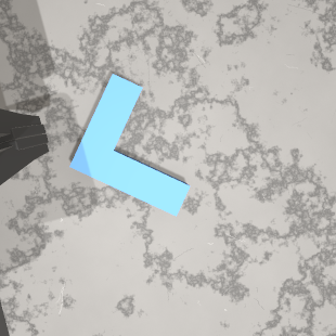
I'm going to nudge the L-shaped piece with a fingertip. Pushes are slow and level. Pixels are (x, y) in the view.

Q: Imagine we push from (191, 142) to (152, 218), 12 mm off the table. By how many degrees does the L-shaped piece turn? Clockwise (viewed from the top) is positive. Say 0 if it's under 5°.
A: 39
